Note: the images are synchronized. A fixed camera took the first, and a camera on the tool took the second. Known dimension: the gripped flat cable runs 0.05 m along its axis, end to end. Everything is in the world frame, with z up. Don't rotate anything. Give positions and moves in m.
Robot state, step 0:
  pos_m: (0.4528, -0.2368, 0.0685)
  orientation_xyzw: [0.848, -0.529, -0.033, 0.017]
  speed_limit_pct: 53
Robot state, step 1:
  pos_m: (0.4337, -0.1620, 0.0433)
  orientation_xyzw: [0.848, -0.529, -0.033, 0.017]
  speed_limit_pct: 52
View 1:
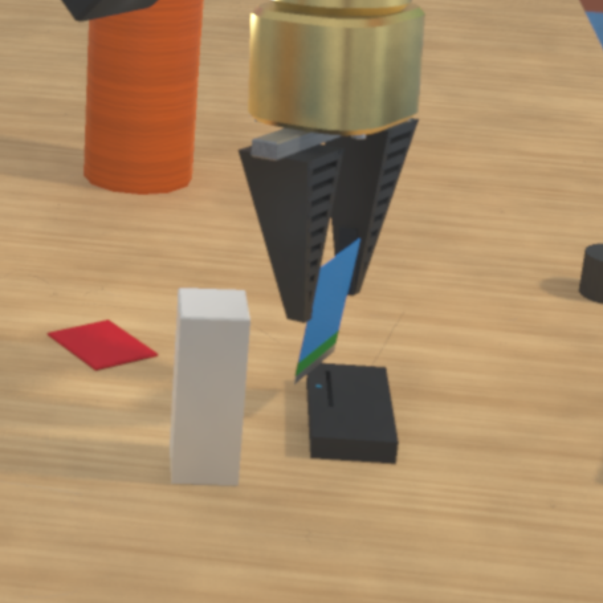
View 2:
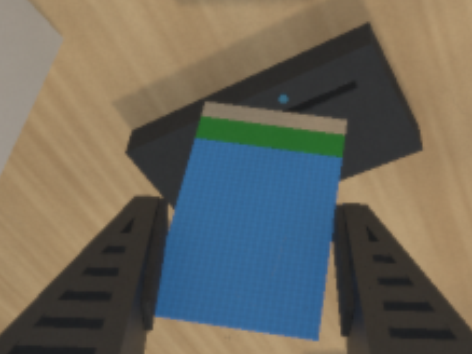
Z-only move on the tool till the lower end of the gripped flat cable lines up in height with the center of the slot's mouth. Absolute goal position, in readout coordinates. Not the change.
(0.4337, -0.1620, 0.0355)
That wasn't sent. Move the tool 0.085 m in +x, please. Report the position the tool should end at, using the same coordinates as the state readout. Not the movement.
(0.5187, -0.1620, 0.0433)
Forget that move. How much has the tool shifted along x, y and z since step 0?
(-0.0191, 0.0748, -0.0252)
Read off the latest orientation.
[0.848, -0.529, -0.033, 0.017]
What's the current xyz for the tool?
(0.4337, -0.1620, 0.0433)
